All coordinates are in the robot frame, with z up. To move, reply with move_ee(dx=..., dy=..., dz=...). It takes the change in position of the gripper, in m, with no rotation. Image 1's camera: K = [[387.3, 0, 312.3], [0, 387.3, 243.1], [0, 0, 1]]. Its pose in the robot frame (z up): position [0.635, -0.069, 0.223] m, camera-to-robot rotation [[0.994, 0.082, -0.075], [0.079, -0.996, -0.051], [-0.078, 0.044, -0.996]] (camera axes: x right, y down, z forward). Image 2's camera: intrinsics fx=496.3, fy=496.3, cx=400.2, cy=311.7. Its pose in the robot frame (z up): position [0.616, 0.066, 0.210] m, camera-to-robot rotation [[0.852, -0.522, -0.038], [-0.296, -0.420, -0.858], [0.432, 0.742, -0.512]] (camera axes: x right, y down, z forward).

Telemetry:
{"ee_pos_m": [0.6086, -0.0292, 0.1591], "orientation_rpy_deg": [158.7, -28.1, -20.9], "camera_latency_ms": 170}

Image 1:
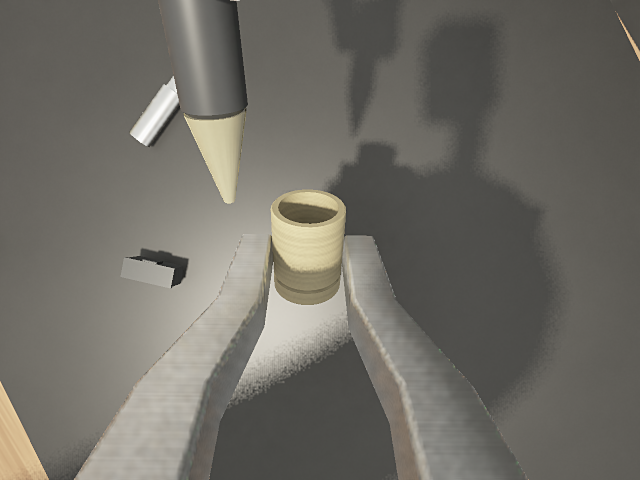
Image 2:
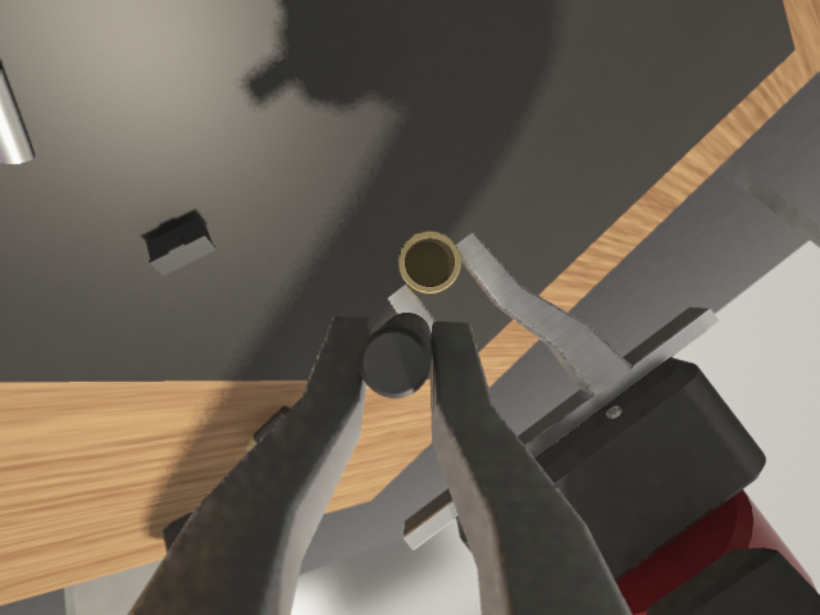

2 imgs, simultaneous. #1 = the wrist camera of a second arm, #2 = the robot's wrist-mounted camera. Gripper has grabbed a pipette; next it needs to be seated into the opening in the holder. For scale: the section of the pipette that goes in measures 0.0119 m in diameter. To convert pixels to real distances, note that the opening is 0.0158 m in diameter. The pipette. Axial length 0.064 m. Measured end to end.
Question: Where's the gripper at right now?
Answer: [0.6086, -0.0292, 0.1591]
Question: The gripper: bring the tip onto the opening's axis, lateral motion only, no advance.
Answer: move_ee(dx=0.0160, dy=0.0079, dz=-0.0119)
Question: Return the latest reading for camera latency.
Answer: 170 ms
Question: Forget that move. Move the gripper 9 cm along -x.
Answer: move_ee(dx=-0.0900, dy=0.0000, dz=0.0000)
